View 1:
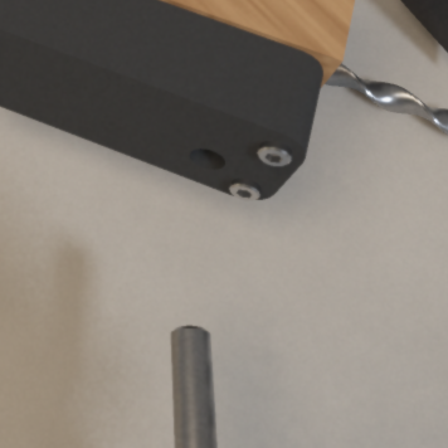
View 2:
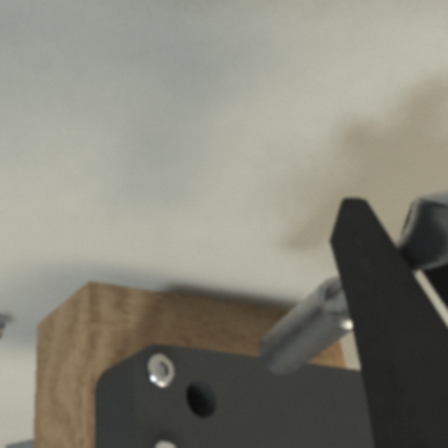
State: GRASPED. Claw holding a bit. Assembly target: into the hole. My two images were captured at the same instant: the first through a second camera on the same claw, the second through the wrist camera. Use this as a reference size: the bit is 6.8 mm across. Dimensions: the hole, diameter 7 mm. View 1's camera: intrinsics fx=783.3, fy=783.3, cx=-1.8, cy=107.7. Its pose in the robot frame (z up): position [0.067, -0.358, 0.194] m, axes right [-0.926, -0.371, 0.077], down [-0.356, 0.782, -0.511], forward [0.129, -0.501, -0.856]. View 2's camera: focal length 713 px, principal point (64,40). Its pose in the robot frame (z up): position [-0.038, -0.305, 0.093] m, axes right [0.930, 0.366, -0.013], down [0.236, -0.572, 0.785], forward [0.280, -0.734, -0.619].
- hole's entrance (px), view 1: (207,159)
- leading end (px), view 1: (190,330)
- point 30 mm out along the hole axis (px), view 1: (167,296)
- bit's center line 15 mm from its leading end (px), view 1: (194,421)
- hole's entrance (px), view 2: (201,399)
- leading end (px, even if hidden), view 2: (277,353)
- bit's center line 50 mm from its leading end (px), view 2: (421,239)
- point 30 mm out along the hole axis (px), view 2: (289,363)
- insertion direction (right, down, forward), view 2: [-0.37, 0.57, 0.73]
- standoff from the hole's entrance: 34 mm
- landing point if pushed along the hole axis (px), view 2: (177,396)
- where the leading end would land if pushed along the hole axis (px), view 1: (233,169)
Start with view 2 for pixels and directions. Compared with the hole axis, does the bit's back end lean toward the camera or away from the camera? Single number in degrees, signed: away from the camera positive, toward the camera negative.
-16.2
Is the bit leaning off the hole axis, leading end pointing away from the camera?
yes
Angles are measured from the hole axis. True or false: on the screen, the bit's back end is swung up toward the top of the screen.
True
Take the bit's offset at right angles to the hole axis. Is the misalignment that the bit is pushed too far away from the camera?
No
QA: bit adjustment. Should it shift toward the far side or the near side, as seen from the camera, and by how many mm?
Far side, 5 mm
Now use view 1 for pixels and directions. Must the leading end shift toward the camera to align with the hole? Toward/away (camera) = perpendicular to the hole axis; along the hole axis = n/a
yes
